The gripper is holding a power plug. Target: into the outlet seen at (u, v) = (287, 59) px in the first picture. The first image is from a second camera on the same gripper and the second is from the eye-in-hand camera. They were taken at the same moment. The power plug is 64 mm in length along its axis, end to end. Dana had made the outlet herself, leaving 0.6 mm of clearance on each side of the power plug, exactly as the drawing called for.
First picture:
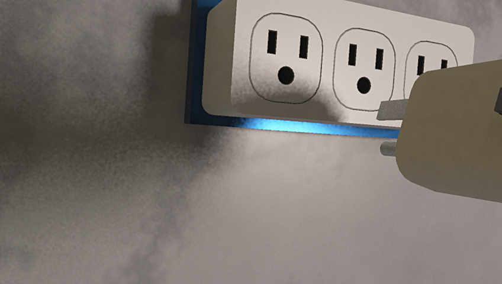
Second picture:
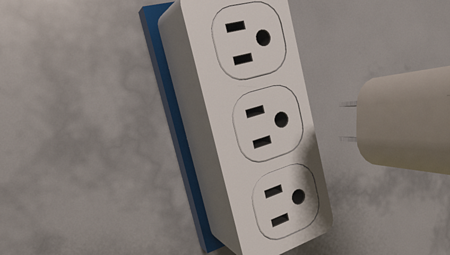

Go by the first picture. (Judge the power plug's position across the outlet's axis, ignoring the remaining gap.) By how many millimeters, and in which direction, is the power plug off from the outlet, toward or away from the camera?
24.1 mm away from the camera

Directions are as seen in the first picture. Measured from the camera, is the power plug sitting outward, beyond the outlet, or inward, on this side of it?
Outward

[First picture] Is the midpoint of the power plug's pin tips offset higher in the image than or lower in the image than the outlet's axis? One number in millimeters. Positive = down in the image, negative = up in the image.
28.3

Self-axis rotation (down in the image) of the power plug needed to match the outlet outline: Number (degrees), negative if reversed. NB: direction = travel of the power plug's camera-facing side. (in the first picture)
15.8

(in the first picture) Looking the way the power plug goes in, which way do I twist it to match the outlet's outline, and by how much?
Counterclockwise, 15.8°

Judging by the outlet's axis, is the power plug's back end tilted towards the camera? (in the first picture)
No

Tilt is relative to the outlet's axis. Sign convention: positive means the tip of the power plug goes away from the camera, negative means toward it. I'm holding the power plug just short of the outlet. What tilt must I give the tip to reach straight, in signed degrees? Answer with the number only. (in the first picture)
2.3
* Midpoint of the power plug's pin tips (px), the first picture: (389, 131)
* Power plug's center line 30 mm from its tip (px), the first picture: (468, 132)
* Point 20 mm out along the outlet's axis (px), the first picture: (316, 50)
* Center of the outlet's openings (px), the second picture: (287, 201)
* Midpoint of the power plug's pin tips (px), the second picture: (355, 121)
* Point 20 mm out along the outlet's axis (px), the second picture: (316, 213)
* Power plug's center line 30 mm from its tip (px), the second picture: (423, 121)
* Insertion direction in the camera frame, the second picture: [-0.39, -0.03, 0.92]
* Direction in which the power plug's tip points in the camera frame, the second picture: [-0.36, -0.01, 0.93]
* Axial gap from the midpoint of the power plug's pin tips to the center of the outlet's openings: 22.6 mm
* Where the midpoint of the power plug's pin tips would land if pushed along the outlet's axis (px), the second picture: (318, 120)
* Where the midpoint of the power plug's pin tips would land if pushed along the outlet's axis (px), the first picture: (349, 130)

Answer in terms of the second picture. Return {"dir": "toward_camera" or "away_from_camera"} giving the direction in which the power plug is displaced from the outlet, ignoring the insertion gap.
{"dir": "away_from_camera"}

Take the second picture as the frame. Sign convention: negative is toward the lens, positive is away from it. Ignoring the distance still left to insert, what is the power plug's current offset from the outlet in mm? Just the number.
8.1

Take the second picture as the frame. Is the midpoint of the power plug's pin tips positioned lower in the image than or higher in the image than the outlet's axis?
Higher

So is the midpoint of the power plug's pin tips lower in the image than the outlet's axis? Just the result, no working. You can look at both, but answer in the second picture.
No

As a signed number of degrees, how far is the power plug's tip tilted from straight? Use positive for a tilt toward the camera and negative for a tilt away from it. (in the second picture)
-2.3°

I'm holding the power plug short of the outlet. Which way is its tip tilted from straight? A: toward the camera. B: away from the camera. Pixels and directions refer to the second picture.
B
